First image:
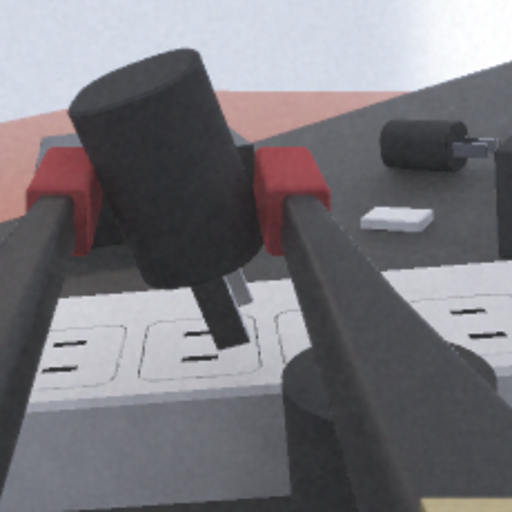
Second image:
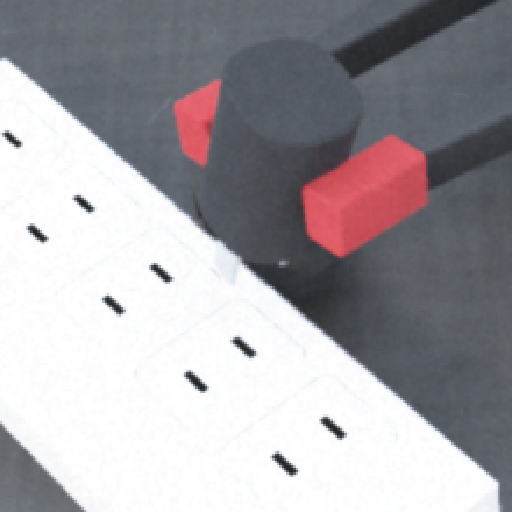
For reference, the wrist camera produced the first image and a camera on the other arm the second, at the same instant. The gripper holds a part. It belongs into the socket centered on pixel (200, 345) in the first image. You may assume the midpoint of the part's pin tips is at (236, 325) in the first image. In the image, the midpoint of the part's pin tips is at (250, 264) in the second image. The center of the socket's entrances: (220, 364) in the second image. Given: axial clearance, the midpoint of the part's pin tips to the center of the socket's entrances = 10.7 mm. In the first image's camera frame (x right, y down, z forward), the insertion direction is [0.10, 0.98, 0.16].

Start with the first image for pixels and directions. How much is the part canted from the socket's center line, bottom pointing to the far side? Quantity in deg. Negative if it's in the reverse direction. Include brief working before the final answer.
If it were straight, the part would be seen about 68° from end-on
It's seen about 59° from end-on
Its top leans 68 - 59 = 9° to the near side, so its bottom points to the far side
Answer: 9
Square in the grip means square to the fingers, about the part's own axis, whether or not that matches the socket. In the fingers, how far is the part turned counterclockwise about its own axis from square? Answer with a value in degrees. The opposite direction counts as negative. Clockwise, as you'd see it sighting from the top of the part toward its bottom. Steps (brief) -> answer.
Across its bottom, its midline runs from (221, 329) to (252, 321)
Square in the fingers, that would run from (221, 330) to (252, 319)
So it's rolled about 7° clockwise
Answer: -7
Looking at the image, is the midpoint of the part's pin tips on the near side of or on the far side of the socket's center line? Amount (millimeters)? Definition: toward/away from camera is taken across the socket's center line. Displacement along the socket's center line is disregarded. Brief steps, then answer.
The first image: bottom at (236, 325), socket at (200, 345)
The second image: bottom at (250, 264), socket at (220, 364)
Let g be the gap along the axis, d the offset away from the first image's camera, and s the offset to the right in the first image
s ≈ 7.6 mm
In the first image it looks 3.0 mm out along the axis: 0.92 g + 0.4 d - 0.01 s = 3.0
In the second image it looks 11.6 mm across the axis (right is positive): -0.89 d - 0.46 s = 11.6
Solving: g = 10.7 mm, d = -17.0 mm
Answer: 17.0 mm to the near side
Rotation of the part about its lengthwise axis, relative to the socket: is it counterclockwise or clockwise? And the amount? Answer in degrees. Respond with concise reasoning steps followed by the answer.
Across its bottom, its midline runs from (221, 329) to (252, 321)
Matched to the socket, that would run from (221, 330) to (252, 319)
So it's rolled about 7° clockwise
Answer: 7° clockwise
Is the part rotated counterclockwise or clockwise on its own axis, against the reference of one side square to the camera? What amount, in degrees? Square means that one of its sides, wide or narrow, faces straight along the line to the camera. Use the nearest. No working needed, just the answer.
16° clockwise
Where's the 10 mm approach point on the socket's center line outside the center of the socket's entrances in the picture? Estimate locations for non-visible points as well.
(195, 300)
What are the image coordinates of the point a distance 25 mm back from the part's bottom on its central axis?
(188, 211)
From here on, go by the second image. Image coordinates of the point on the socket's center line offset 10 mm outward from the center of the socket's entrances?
(211, 333)
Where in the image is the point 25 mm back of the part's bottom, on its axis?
(269, 186)
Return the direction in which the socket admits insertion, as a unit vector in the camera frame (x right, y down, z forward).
[0.03, 0.50, 0.86]
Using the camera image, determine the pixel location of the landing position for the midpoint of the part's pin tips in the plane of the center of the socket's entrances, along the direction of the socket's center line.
(258, 298)
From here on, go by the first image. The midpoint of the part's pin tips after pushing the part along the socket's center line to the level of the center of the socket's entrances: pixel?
(241, 378)
